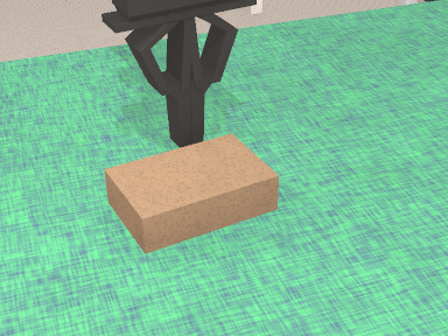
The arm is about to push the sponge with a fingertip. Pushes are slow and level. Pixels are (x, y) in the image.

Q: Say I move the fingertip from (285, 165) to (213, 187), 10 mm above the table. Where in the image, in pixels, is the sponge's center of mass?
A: (191, 189)

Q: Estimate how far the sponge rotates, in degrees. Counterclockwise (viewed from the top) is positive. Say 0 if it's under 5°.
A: 0
